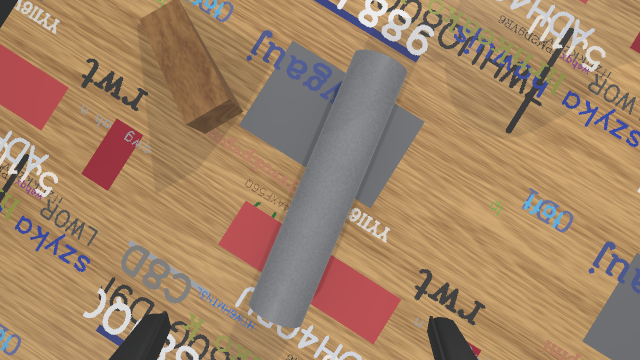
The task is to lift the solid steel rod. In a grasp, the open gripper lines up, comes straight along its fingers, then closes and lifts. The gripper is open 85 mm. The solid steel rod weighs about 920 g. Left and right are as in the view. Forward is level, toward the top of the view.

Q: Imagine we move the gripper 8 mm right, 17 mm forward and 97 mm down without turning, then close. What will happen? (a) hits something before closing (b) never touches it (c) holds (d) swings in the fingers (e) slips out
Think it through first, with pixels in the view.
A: Open fingertips: (251, 235) and (398, 237)
Their height above the table: 7 mm
Way in: clear.
The fingers overlap it by 30 mm from their tips.
Width at the pads: 36 mm
Once gripped, the pads press on it about 20° from head-on.
Weight: about 920 g
Center of mass: (328, 187)
That's more twist than the pads can resist.
Answer: d

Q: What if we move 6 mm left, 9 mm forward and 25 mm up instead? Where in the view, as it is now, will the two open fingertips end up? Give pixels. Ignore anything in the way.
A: (109, 315) and (428, 319)

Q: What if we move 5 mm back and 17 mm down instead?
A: (188, 316) and (416, 320)

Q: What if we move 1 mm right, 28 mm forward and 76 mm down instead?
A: (231, 219) and (393, 220)
